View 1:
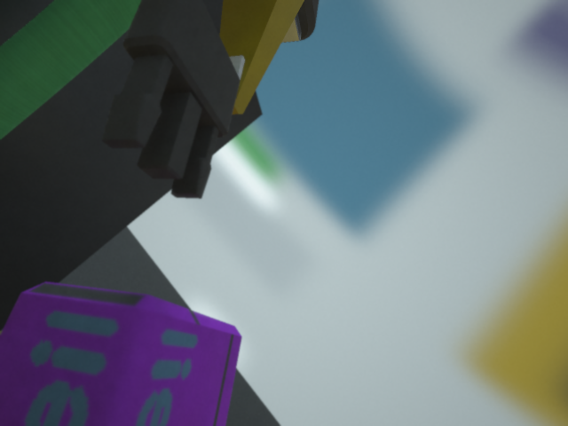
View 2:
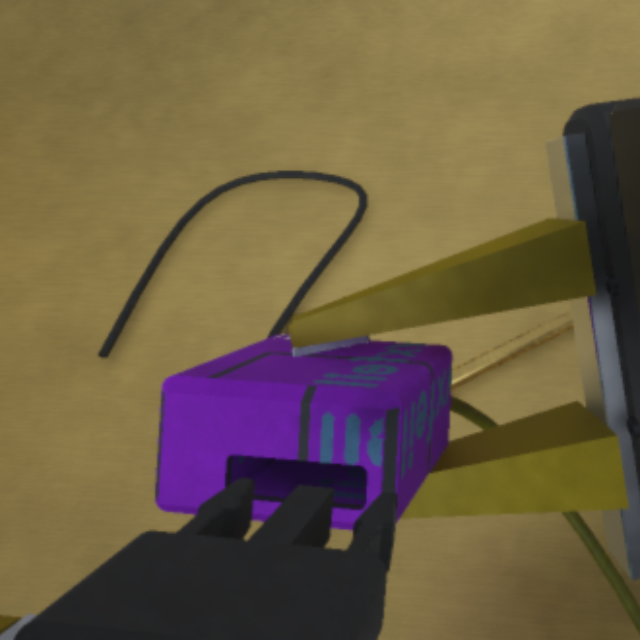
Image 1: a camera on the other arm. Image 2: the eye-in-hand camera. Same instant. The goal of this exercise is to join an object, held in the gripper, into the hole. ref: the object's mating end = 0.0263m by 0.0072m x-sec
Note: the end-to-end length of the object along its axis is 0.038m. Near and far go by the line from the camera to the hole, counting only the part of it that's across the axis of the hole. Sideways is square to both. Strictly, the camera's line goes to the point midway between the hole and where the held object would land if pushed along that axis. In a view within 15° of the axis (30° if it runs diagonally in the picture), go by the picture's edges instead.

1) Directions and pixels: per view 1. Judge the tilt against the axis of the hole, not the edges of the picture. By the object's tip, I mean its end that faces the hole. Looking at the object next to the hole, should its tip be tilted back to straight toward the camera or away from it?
Its tip should be tilted back toward the camera.
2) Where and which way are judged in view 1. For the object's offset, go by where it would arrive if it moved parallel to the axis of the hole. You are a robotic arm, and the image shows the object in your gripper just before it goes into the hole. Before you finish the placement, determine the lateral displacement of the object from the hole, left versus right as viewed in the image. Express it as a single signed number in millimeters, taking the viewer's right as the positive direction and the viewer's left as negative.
-3.5 mm
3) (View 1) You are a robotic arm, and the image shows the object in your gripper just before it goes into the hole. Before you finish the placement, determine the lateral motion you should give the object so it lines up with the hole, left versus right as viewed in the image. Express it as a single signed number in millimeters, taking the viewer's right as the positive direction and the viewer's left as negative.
+3.5 mm
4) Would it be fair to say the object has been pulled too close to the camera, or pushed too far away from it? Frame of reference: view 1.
pulled
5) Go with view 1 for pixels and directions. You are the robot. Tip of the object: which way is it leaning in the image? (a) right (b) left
a
